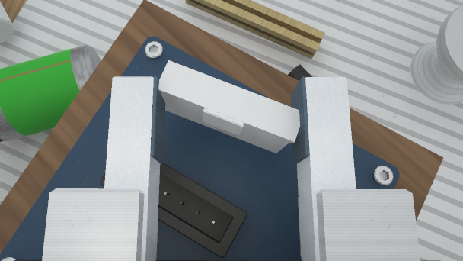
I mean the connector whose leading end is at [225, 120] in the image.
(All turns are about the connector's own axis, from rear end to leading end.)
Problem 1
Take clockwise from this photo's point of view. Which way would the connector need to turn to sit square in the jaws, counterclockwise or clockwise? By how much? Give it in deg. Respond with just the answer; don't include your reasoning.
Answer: counterclockwise, 21°
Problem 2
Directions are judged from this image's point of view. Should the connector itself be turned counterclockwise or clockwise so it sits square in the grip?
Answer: counterclockwise
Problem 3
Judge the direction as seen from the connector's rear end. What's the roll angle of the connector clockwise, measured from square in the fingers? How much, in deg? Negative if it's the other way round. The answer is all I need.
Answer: 21
